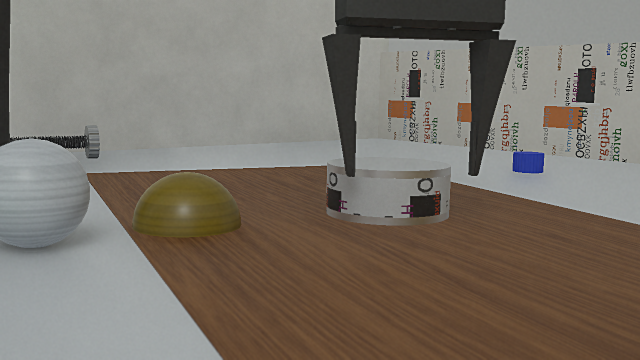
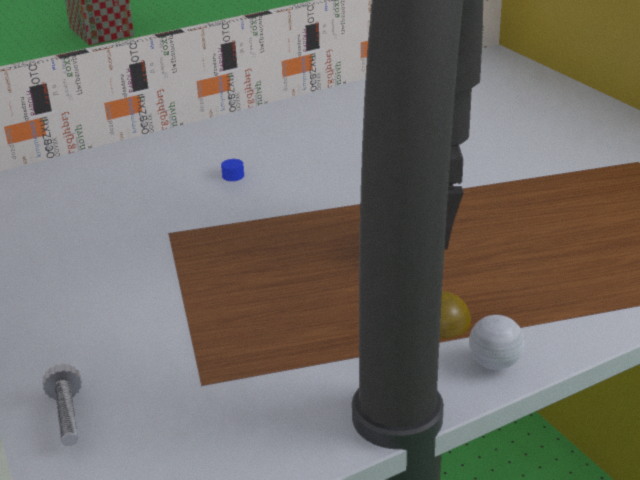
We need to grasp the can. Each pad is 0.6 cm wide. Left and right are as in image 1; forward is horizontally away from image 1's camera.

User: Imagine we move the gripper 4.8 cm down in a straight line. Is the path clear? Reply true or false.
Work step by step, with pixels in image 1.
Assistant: Path of the gripper's tip: (412, 175) to (410, 250)
Height above the table: 3.2 cm to -1.6 cm
After 3.2 cm, a finger hits the table at (466, 224).
Answer: false
